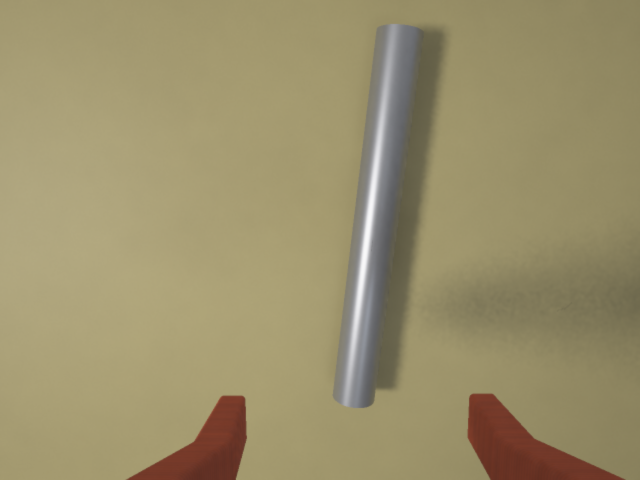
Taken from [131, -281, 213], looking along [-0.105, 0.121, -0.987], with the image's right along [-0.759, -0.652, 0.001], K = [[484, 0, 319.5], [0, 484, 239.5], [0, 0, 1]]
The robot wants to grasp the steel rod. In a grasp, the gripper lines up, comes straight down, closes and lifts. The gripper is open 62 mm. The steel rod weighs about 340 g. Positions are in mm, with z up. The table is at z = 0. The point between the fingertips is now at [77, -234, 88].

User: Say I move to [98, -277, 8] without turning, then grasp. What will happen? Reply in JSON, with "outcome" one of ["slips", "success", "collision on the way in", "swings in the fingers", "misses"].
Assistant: {"outcome": "success"}

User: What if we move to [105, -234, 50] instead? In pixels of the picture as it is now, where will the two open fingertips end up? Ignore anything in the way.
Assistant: [199, 313] and [376, 312]

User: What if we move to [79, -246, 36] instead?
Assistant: [279, 322] and [442, 321]

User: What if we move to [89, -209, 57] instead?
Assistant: [185, 402] and [365, 401]

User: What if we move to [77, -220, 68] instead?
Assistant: [225, 418] and [417, 417]

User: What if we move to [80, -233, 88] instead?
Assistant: [234, 415] and [457, 413]

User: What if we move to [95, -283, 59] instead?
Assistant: [310, 230] and [503, 229]
